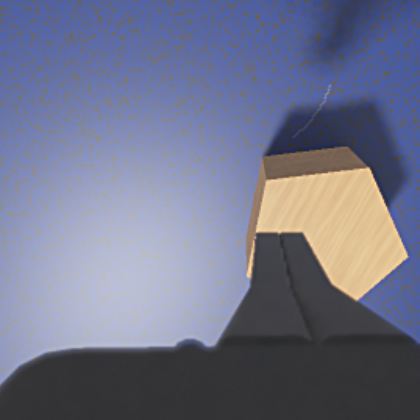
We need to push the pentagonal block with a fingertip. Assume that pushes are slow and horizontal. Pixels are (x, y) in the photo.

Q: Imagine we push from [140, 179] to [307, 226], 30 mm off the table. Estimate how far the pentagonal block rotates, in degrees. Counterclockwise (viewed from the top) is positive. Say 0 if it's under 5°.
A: 0
